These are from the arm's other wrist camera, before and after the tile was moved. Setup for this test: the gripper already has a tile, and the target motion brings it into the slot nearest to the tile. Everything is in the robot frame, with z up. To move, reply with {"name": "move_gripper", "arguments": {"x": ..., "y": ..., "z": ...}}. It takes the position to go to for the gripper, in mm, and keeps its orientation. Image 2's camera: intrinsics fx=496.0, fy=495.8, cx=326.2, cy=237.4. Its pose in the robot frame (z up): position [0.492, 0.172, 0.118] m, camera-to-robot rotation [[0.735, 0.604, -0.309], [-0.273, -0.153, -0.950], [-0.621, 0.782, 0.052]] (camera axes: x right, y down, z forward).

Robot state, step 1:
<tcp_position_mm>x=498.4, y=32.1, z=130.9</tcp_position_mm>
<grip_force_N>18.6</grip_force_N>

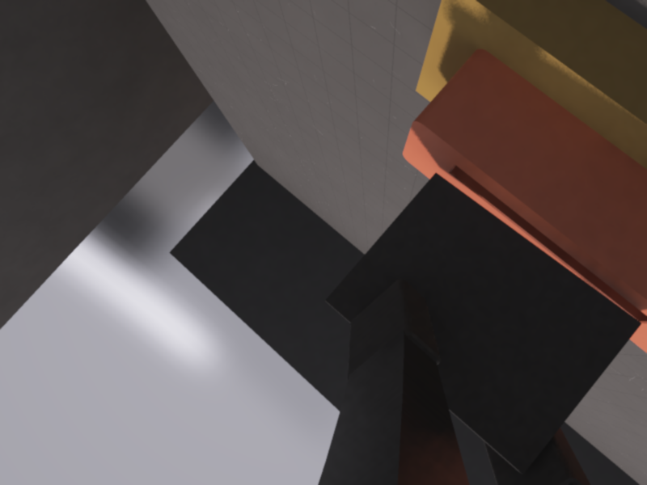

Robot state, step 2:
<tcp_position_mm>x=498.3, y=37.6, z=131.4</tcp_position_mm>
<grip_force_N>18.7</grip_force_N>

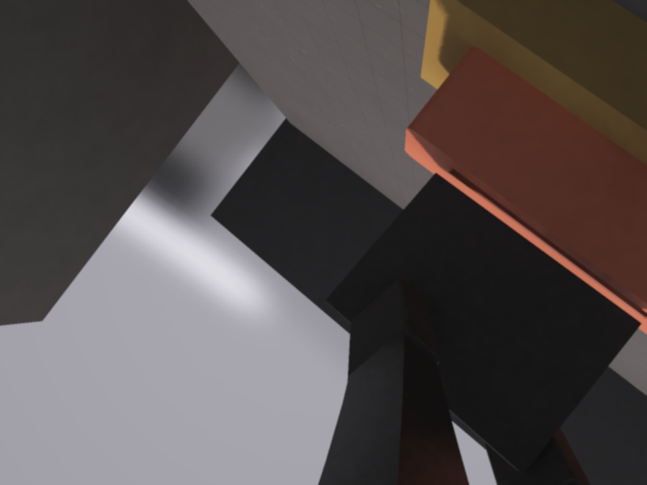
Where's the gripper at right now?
x=498.3, y=37.6, z=131.4
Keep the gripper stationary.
{"name": "move_gripper", "arguments": {"x": 498.3, "y": 37.6, "z": 131.4}}
